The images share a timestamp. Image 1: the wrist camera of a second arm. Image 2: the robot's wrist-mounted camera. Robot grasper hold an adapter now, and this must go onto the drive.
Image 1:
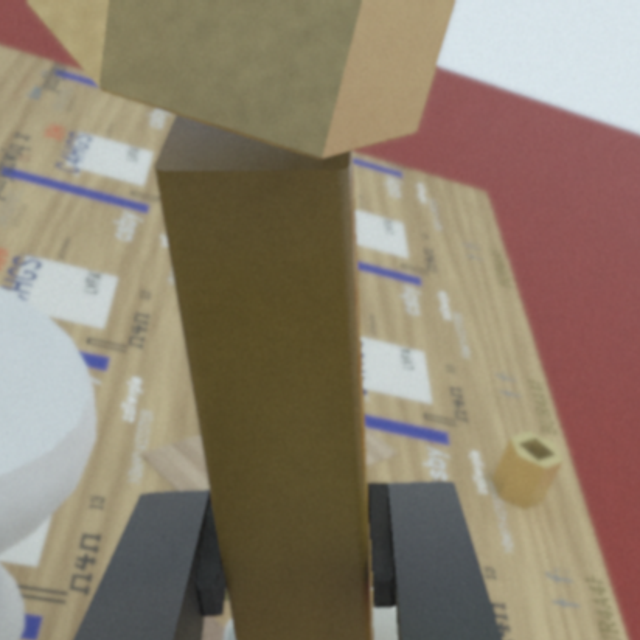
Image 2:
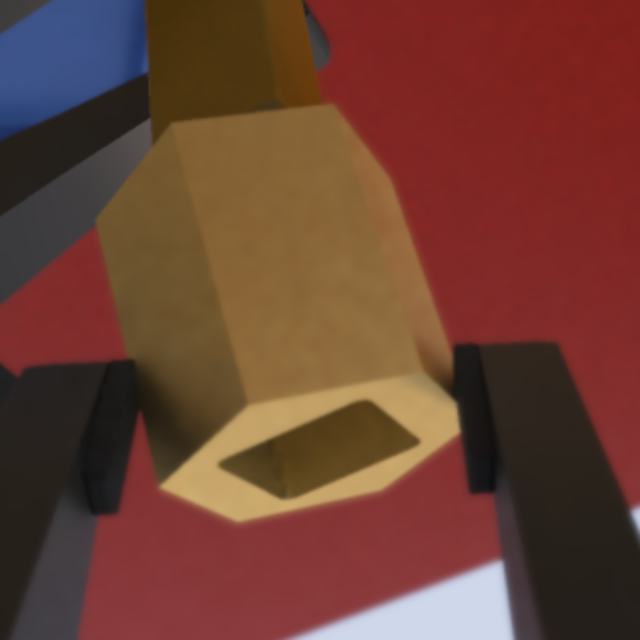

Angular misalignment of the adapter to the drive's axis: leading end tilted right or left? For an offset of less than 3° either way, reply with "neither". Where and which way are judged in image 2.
left
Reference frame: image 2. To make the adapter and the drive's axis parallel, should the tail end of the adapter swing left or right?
left
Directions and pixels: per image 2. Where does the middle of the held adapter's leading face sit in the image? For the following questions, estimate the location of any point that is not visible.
(247, 195)
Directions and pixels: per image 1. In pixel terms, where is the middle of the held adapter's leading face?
(231, 74)
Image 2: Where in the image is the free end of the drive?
(249, 179)
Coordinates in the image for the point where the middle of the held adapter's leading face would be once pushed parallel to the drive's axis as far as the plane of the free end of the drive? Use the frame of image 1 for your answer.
(238, 136)
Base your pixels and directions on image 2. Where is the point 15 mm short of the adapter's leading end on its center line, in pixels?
(291, 343)
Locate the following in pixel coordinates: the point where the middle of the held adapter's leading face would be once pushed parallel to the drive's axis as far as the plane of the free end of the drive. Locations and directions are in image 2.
(243, 166)
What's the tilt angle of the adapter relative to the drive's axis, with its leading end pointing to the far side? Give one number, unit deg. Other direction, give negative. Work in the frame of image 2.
-16.1
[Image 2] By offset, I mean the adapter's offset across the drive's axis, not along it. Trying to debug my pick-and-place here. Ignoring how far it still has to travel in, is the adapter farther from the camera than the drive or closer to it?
Closer
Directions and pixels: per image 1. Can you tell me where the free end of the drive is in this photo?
(259, 137)
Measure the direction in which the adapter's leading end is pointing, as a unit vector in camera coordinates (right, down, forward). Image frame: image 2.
[-0.30, -0.88, 0.36]
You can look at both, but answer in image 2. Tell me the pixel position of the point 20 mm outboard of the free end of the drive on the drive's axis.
(269, 338)
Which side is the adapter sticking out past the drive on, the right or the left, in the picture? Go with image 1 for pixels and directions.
left
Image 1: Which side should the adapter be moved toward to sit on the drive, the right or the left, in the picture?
right
